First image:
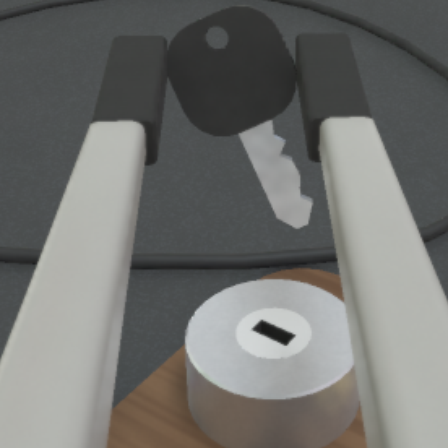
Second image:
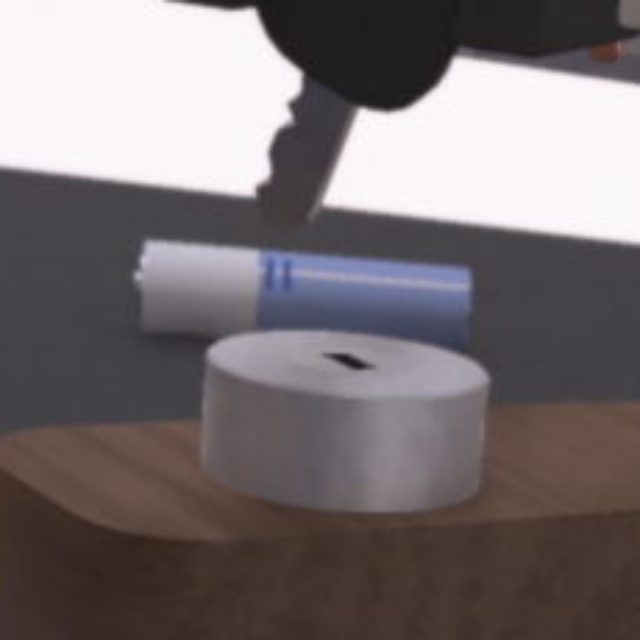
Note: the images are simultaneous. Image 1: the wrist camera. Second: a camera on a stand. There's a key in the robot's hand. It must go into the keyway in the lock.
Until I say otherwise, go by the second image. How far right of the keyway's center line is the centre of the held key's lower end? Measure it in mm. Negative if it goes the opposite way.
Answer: -8.3

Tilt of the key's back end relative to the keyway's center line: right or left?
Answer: Right

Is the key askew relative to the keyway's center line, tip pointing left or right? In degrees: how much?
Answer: Left, 13°

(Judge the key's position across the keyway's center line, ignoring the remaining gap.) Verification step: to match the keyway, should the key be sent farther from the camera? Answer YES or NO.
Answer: YES

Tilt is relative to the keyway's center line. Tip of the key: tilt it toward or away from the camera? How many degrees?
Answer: Toward, 28°

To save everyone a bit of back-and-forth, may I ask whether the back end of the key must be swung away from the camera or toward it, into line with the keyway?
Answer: Away

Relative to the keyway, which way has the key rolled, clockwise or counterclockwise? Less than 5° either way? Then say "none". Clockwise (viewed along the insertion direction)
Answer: Counterclockwise

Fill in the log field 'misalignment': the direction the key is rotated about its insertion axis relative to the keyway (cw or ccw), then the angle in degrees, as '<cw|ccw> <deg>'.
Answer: ccw 37
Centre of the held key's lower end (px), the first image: [302, 224]
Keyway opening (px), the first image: [273, 332]
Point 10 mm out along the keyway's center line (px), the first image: [273, 283]
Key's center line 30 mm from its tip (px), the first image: [227, 61]
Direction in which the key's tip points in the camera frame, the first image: [0.41, 0.91, 0.05]
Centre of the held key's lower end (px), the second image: [278, 220]
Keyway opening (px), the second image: [349, 361]
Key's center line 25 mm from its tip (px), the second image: [351, 26]
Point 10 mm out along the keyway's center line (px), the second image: [357, 268]
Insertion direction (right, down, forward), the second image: [-0.13, 0.95, 0.27]
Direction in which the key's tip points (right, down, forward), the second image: [-0.43, 0.67, 0.61]
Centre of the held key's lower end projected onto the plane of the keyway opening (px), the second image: [267, 366]
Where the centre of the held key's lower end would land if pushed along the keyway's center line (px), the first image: [301, 298]

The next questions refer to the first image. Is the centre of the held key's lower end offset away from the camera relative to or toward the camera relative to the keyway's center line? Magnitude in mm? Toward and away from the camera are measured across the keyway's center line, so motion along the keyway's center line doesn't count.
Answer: Away, 8.8 mm

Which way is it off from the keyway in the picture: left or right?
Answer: Right

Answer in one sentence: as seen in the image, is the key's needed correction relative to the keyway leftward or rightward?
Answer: Its needed correction is leftward.

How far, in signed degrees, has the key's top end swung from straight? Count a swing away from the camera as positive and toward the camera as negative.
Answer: +19°

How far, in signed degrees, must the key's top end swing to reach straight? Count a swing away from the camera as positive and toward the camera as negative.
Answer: -19°
